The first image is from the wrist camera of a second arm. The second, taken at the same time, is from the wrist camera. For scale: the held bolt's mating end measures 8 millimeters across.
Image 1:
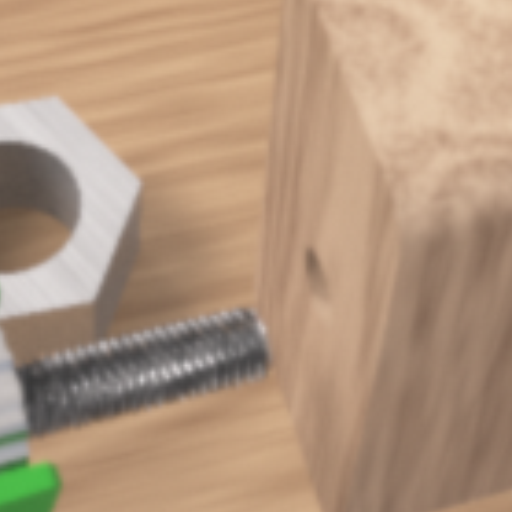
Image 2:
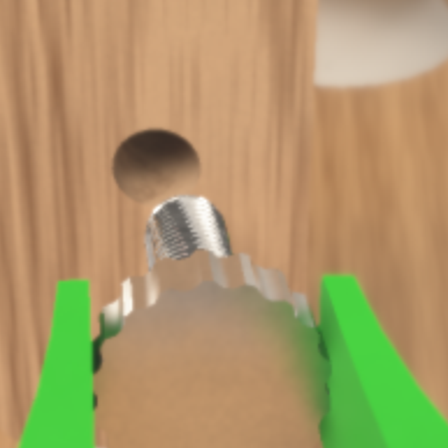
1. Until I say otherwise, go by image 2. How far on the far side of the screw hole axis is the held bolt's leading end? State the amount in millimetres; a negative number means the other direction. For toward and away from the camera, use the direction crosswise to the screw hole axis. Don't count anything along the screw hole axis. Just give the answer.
2.2

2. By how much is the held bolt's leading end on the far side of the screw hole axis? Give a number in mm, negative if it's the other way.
2.2

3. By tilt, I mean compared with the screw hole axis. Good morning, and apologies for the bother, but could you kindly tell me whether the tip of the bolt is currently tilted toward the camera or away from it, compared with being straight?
Away

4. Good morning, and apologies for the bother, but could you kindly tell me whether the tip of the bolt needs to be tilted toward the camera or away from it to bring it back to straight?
Toward

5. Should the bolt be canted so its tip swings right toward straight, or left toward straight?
Right

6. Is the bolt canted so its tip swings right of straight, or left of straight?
Left
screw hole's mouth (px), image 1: (318, 287)
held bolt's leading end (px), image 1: (256, 342)
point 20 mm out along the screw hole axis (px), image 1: (139, 332)
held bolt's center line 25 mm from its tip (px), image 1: (35, 399)
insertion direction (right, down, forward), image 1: [0.96, -0.17, 0.23]
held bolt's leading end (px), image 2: (185, 232)
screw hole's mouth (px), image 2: (156, 168)
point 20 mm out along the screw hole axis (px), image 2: (146, 280)
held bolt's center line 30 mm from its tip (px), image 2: (207, 364)
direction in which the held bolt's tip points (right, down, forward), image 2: [-0.04, -0.45, 0.89]
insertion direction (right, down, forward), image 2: [0.05, -0.62, 0.79]
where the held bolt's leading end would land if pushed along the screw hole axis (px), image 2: (188, 190)
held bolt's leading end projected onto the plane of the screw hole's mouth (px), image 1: (325, 324)

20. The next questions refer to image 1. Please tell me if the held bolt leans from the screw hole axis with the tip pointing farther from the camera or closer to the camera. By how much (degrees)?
farther, 12.1°

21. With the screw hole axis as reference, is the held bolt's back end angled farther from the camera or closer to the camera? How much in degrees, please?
closer, 12.1°
